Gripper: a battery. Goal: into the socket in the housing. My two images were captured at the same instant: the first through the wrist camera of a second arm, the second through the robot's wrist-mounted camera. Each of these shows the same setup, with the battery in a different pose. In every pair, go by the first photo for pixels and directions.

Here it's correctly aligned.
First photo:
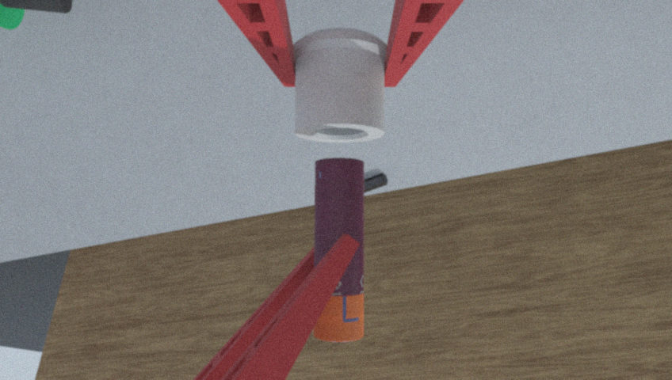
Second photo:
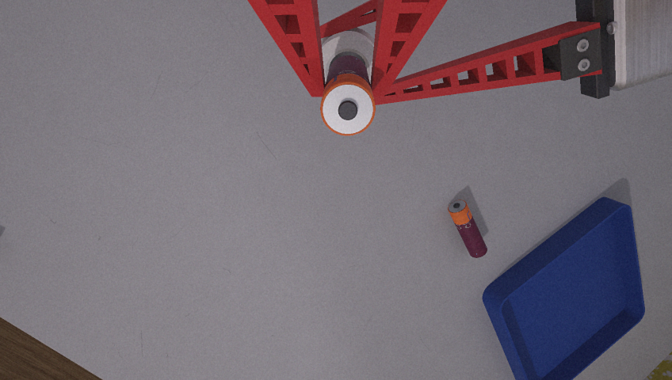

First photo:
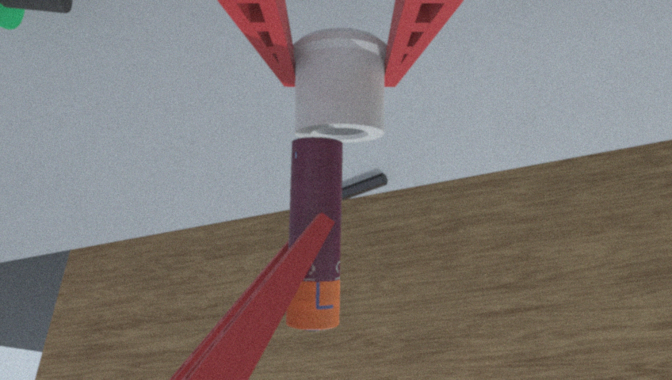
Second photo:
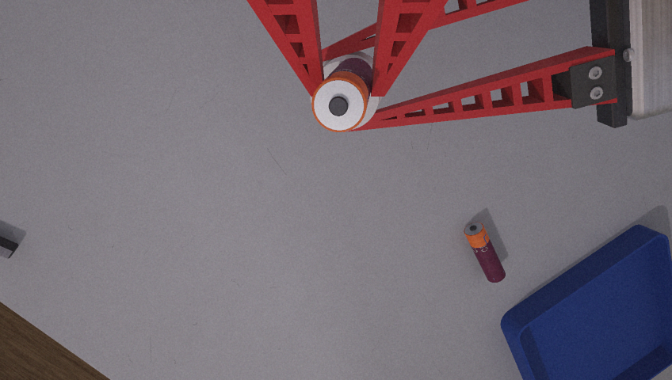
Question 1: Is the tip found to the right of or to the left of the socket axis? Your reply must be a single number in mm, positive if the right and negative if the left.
-6.3
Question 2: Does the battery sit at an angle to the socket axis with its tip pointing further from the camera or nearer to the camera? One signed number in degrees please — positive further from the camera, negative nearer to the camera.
0
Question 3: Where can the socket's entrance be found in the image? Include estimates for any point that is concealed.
(339, 134)

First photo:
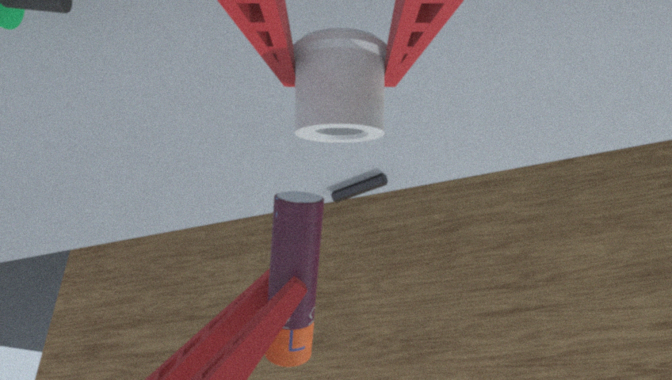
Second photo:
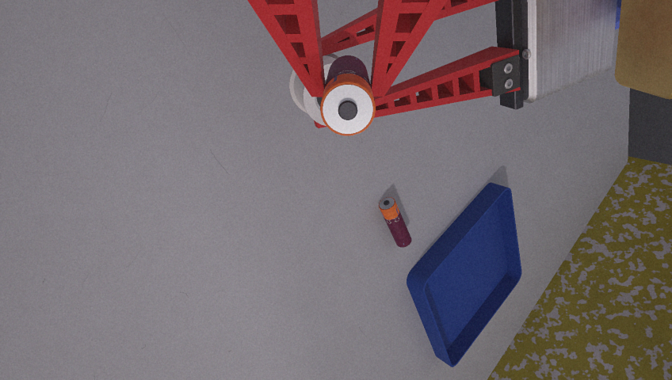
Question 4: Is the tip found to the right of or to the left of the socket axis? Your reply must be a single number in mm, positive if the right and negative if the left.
-11.4
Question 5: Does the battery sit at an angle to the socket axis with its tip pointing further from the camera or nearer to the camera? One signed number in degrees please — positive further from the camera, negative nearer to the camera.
-17
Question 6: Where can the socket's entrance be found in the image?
(339, 134)

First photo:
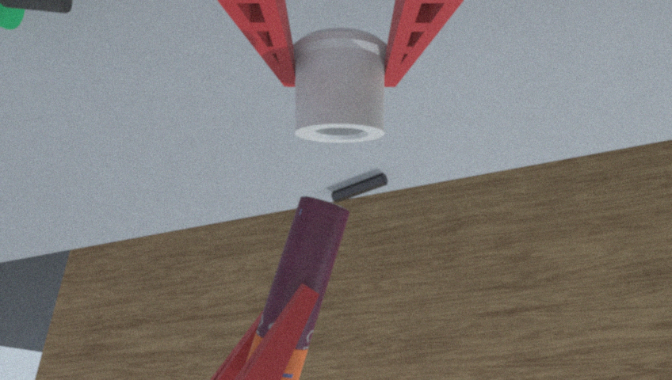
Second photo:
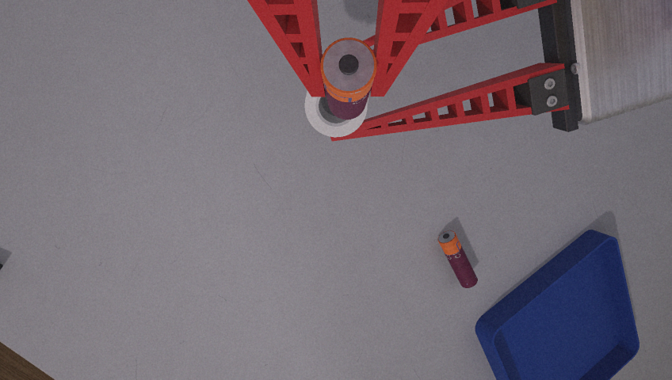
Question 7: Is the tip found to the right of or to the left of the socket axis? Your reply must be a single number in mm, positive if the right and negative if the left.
-3.9
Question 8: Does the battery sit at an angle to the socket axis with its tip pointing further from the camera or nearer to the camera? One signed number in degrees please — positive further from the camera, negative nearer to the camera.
5
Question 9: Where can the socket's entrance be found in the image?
(339, 134)
